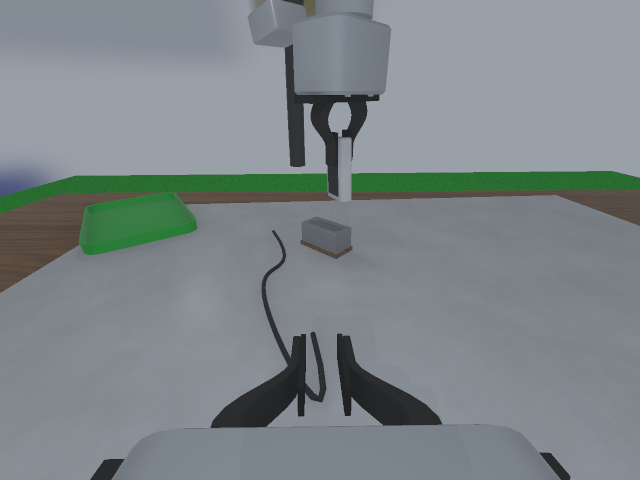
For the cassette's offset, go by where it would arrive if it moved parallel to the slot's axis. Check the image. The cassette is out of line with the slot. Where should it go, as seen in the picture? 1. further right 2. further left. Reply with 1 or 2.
2

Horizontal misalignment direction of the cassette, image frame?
right

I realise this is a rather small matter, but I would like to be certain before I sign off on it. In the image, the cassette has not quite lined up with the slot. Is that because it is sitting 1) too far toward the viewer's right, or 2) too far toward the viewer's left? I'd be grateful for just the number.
1

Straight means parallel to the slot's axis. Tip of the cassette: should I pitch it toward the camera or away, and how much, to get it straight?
Away, 3°

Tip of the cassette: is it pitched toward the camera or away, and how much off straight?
Toward, 3°

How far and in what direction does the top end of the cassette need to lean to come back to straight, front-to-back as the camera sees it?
3° toward the camera

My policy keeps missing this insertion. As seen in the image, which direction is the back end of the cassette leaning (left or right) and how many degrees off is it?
Left, 2 degrees

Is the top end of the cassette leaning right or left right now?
Left

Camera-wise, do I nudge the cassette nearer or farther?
nearer
